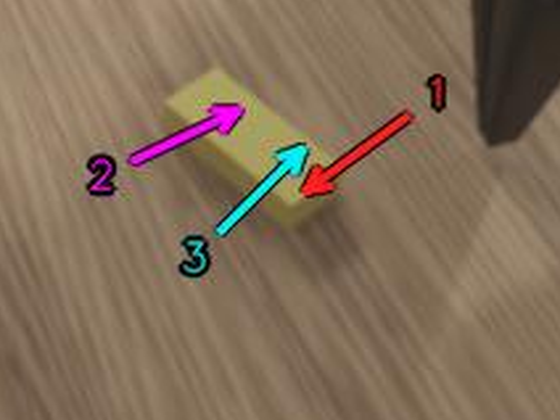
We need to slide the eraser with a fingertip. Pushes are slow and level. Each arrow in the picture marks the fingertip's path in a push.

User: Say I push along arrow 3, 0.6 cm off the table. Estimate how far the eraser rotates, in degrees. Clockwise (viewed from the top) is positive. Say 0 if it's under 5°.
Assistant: -46
